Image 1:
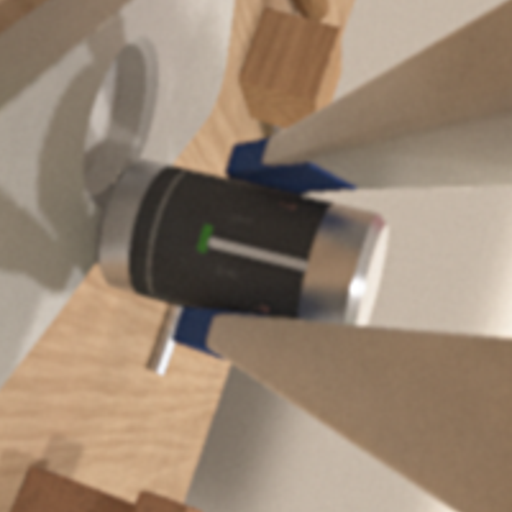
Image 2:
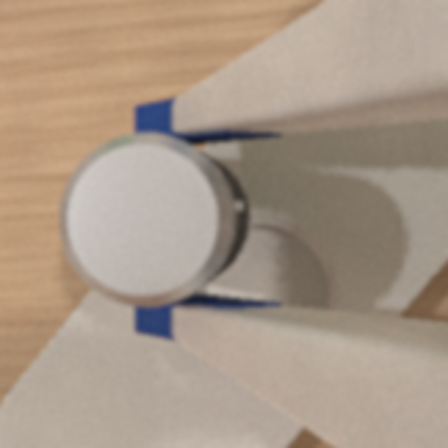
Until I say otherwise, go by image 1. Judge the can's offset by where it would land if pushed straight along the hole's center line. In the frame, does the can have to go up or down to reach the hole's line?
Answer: It has to go up in the frame.
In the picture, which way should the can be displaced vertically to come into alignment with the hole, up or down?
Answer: Up
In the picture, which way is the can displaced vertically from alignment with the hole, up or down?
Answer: Down
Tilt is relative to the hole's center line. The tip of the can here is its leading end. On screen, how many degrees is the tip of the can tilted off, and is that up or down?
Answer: 4°, down
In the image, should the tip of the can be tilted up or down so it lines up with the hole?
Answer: up
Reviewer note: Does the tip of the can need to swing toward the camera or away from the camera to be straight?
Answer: The tip needs to swing 5° toward the camera.
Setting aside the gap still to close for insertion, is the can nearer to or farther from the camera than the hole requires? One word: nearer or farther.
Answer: farther
